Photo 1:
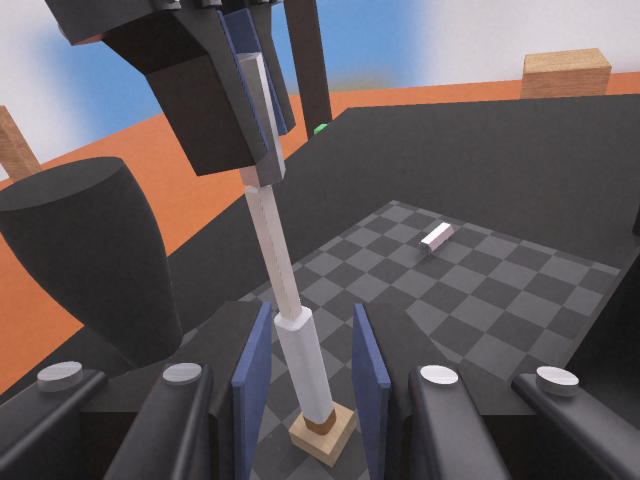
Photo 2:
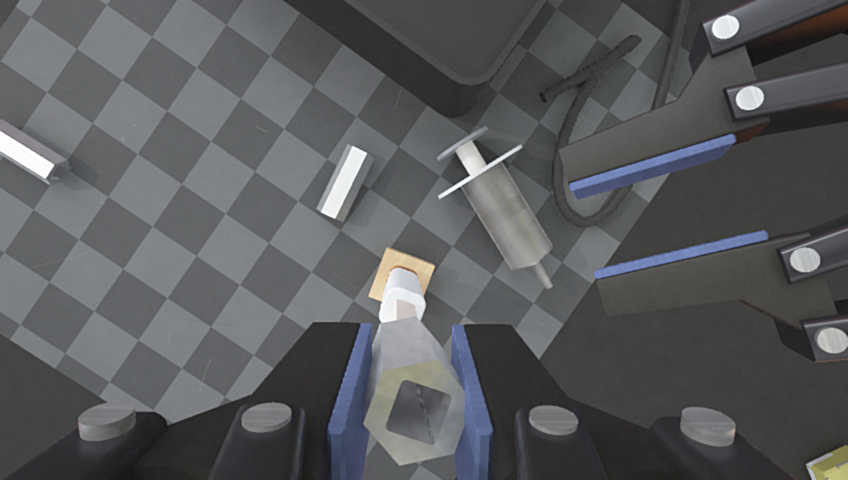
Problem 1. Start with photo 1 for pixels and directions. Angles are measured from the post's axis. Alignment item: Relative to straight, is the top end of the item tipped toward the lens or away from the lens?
The top end is tipped 3° toward the lens.

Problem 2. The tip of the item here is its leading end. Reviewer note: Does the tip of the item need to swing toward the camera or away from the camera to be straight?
The tip needs to swing 3° toward the camera.

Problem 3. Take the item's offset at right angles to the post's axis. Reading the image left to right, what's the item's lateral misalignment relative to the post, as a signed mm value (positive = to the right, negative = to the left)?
+3.0 mm

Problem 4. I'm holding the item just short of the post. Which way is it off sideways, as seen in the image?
Right.

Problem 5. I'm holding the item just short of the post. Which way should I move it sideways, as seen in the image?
Left.

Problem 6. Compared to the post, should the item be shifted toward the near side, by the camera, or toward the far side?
Toward the far side, 1.4 mm.

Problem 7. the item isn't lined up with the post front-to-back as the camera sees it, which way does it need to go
back, away from the camera

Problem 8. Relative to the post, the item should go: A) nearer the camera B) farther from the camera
B
